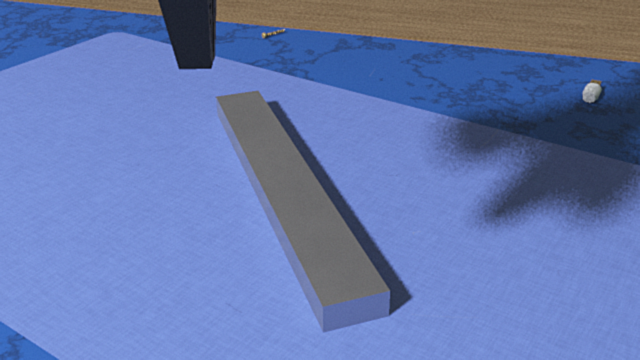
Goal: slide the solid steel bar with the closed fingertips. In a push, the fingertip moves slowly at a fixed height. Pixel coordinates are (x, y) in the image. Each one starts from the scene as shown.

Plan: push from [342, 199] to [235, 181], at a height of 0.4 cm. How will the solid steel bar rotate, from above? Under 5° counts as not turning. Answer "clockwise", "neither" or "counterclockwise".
clockwise

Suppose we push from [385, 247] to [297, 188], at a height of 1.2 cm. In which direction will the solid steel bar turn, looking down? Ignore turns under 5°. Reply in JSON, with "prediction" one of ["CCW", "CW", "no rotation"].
{"prediction": "CW"}

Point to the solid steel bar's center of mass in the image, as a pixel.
[282, 181]

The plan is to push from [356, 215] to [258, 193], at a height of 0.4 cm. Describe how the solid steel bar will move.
It slides, and turns clockwise by about 20° (seen from above).

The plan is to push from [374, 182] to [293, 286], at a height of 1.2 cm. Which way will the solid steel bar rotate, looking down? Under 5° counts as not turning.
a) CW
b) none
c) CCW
a

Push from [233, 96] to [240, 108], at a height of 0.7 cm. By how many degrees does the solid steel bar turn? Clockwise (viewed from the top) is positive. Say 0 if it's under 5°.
0

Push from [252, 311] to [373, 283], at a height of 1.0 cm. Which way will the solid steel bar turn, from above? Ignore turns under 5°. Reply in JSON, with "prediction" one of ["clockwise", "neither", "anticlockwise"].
{"prediction": "anticlockwise"}

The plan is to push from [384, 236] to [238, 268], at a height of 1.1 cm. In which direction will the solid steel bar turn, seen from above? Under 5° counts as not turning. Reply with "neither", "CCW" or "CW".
CW

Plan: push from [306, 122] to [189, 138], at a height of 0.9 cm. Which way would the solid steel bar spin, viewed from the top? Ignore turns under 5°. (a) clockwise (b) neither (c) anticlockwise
c

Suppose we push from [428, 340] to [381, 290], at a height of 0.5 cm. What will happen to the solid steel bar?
It slides along with almost no turn.

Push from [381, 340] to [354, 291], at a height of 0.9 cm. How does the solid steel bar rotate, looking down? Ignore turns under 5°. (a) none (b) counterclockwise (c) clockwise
a
